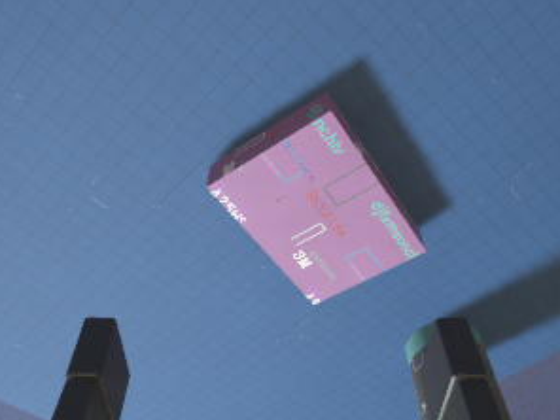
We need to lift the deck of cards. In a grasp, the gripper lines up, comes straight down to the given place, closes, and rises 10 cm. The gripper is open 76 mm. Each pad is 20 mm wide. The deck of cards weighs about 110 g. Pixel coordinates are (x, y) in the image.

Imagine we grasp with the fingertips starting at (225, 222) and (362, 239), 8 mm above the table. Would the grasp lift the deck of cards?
No.
